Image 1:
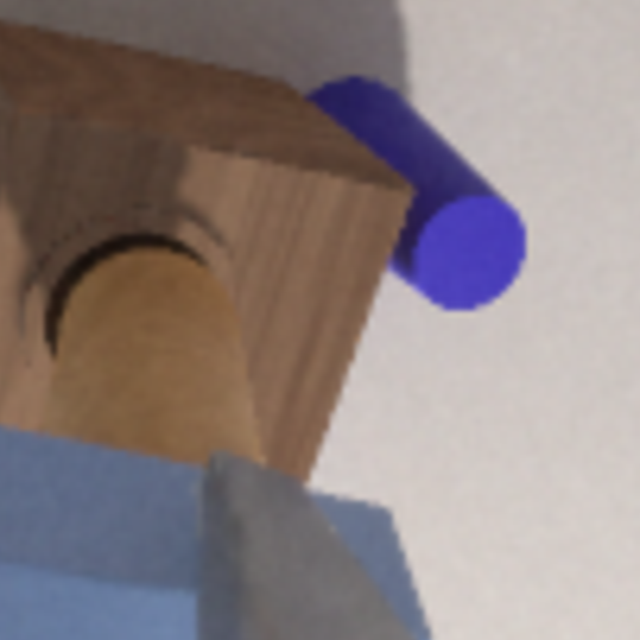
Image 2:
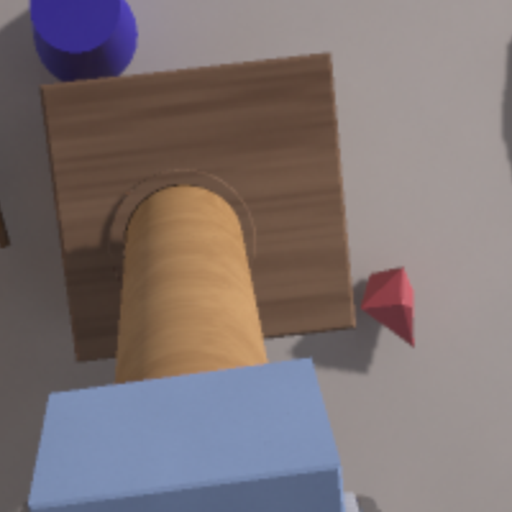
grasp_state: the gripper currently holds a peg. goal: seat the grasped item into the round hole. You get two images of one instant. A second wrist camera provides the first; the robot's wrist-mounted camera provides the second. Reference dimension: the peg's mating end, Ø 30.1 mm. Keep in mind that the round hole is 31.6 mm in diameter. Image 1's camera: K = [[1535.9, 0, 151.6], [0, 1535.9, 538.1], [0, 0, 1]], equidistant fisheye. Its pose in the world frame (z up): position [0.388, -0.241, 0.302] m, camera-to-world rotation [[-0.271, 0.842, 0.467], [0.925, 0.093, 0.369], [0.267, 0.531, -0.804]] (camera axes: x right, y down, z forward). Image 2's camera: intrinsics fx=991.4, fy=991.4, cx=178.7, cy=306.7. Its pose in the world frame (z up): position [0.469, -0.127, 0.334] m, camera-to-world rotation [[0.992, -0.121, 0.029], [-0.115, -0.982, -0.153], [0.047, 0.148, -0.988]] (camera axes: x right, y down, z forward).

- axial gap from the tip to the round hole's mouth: 0.64 cm
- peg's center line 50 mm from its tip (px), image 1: (149, 445)
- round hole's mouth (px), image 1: (133, 317)
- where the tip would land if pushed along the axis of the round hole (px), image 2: (183, 238)
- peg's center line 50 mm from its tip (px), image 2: (189, 328)
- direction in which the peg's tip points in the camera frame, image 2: [-0.02, -0.44, 0.90]
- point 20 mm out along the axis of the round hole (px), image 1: (165, 368)
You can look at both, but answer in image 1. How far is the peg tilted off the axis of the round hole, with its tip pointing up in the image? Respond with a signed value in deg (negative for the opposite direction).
-8.2
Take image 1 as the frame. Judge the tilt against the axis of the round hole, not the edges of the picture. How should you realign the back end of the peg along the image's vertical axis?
Tilt it down
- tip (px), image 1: (149, 335)
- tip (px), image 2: (184, 240)
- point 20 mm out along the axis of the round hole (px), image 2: (186, 250)
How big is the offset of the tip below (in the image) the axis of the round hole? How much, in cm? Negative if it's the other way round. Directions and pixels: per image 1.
0.06
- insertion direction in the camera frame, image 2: [-0.05, -0.15, 0.99]
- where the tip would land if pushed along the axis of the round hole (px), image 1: (140, 319)
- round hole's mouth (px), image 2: (182, 243)
